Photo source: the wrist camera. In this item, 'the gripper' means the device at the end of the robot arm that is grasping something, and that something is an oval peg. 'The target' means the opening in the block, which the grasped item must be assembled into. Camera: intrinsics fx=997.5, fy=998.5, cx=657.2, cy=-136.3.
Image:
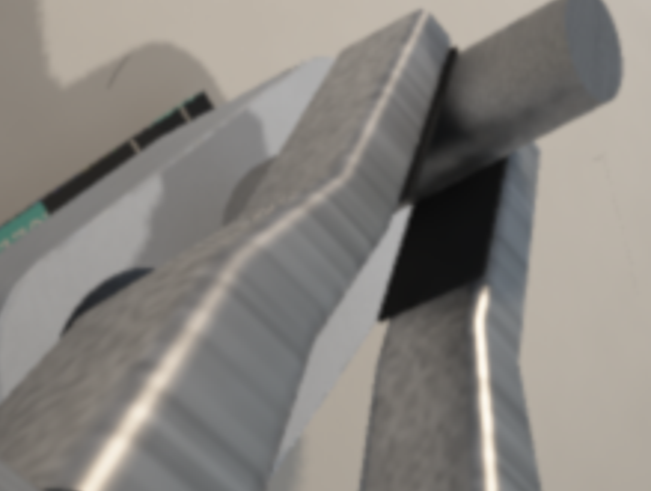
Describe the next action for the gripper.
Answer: Tilt the oval peg's back end 2° away from the camera, pivoting on its tip. Roll it 16° clockwise, as seen from its back end. Shift the oval peg 4.2 mm down in the image and 16.9 mm toward the camera. Then push it straight in.
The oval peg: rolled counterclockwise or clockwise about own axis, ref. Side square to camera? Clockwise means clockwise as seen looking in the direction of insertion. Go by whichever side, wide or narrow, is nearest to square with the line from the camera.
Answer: counterclockwise
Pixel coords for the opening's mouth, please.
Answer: (122, 332)
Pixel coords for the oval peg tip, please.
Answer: (263, 219)
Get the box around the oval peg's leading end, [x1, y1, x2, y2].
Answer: [220, 161, 302, 284]
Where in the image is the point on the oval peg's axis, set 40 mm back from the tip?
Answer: (534, 73)
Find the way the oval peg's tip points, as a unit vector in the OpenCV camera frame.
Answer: [-0.84, 0.49, 0.25]
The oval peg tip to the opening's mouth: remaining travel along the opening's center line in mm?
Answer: 7.0 mm
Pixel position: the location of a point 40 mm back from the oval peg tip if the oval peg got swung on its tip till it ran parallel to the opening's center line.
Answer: (544, 80)
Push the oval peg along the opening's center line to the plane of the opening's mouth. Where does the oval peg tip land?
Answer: (218, 242)
